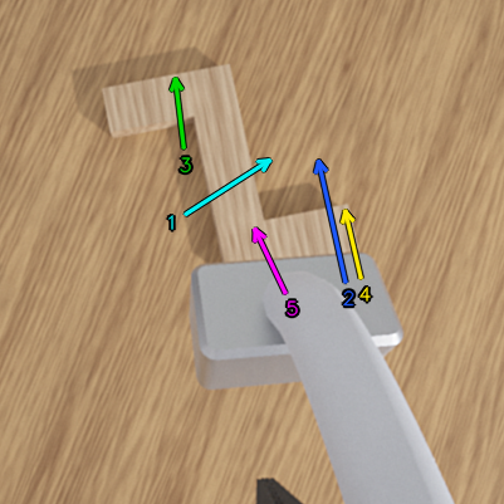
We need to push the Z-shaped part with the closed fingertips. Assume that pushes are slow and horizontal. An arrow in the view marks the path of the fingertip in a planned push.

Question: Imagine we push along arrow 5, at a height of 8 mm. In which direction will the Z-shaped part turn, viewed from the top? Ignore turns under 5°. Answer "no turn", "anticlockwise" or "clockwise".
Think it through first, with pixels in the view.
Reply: The push goes from [285, 292] to [255, 229].
In the view, it goes mostly up.
The center of mass is at [227, 170].
The push's line passes through the center of mass.
Pushing up, through the center of mass, slides it with almost no turn.
Answer: no turn
